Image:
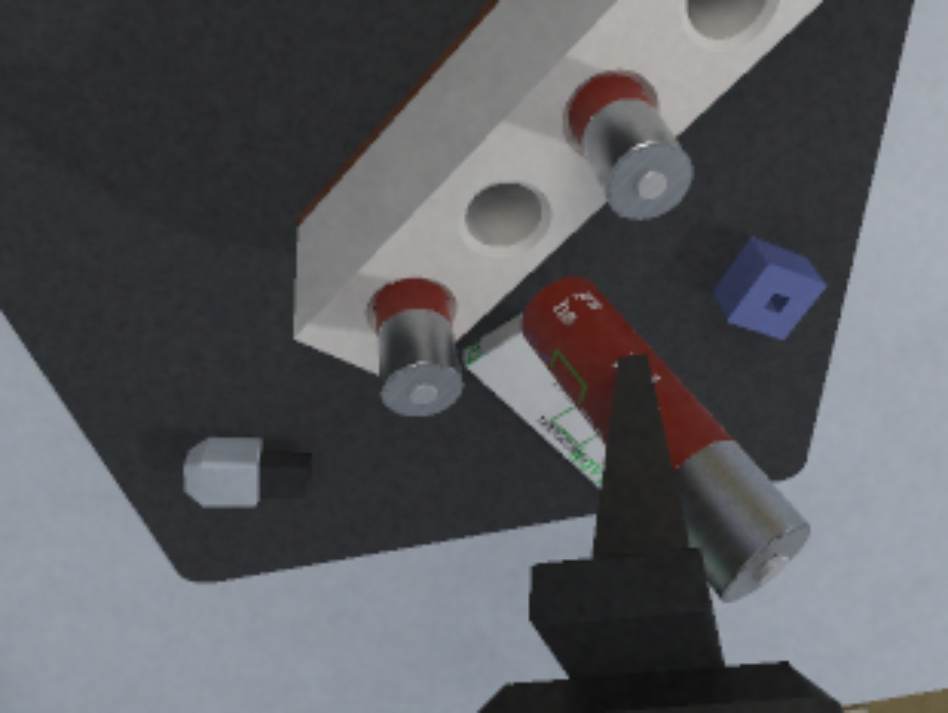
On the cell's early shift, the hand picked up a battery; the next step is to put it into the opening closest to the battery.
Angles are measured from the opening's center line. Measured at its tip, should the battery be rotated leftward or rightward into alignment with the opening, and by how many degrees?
Rightward, 16.2°
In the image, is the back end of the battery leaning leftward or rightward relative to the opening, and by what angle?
Rightward, 16.2°
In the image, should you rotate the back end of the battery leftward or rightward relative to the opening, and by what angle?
Leftward, 16.2°
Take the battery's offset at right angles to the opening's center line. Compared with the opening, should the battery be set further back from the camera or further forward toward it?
Further forward
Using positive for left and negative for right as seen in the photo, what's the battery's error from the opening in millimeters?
-5.0 mm
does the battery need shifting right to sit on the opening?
no
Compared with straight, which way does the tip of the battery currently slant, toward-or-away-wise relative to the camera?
Toward the camera
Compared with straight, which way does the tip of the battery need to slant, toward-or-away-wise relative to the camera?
Away from the camera
